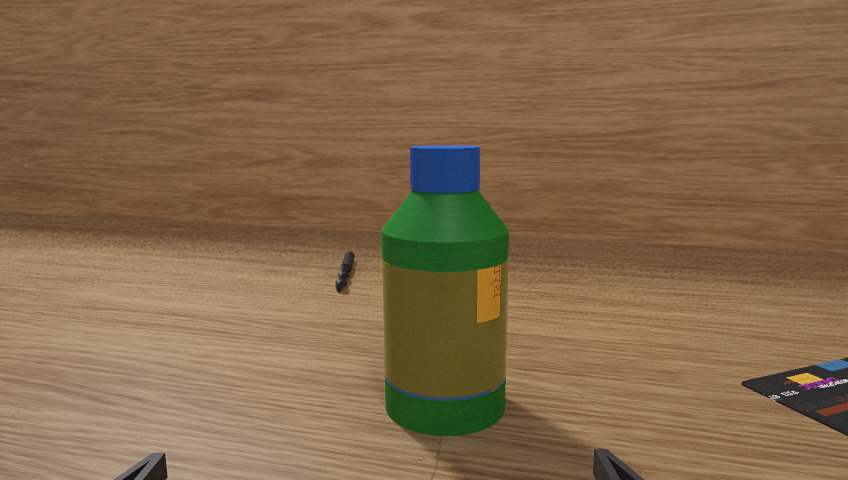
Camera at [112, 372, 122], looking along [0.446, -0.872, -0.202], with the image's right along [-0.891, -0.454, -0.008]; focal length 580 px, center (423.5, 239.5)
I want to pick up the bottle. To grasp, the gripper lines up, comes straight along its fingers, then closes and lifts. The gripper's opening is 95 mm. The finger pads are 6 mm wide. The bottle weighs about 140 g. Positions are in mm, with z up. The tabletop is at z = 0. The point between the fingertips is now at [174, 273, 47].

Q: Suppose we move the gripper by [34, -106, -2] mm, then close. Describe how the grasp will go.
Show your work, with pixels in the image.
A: Open fingertips: [326, 313] and [559, 311]
Their height above the table: 45 mm
Way in: clear.
The fingers overlap it by 18 mm from their tips.
Width at the pads: 48 mm
Once gripped, the pads press on it about 20° from head-on.
Weight: about 140 g
Center of mass: [445, 301]
The pads can hold that.
Answer: It's held firmly, and lifts cleanly.

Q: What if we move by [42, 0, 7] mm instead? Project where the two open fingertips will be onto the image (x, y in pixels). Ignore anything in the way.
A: [48, 397] and [425, 394]

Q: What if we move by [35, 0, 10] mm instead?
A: [63, 391] and [450, 388]

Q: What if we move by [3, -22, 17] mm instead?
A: [224, 356] and [601, 353]

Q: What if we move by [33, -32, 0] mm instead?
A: [181, 380] and [502, 377]

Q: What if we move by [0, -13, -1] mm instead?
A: [213, 439] and [604, 436]

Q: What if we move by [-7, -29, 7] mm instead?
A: [278, 387] and [645, 384]
